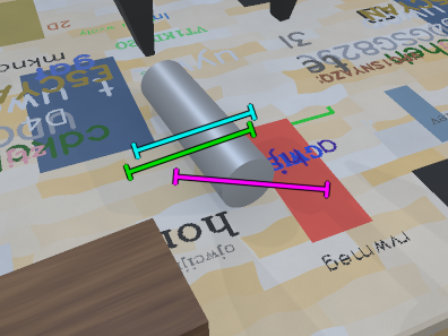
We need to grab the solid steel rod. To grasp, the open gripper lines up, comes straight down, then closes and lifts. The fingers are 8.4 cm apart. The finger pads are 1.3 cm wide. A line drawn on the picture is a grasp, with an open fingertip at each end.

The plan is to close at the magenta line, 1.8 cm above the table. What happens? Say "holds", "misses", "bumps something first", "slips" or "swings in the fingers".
slips
